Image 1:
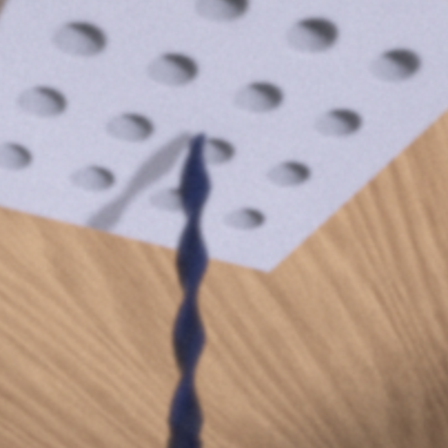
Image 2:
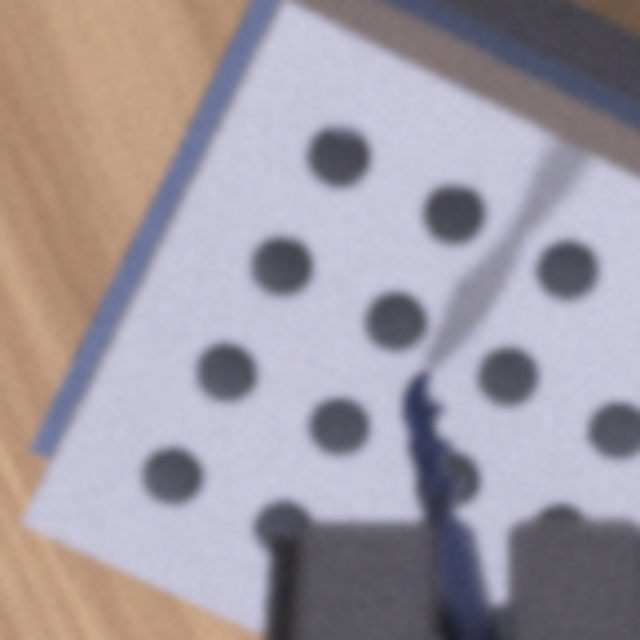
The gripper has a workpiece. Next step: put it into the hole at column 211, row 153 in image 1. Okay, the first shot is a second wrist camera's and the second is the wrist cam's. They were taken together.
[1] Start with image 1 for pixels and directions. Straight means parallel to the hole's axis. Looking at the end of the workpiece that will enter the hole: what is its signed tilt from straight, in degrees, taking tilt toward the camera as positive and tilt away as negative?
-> 3°
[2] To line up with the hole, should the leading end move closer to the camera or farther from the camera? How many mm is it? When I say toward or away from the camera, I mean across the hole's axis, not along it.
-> 5.2 mm farther
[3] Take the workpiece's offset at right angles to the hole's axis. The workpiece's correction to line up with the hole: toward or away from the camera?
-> Away
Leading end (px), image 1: (197, 141)
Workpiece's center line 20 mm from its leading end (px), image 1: (190, 302)
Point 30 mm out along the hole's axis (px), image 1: (226, 386)
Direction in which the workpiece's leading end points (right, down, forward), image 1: [0.04, -0.93, 0.37]
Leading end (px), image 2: (419, 388)
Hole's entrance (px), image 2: (396, 321)
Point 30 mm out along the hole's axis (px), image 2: (384, 463)
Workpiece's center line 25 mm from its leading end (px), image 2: (439, 491)
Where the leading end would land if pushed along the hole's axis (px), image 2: (419, 379)
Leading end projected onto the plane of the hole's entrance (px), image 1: (196, 126)
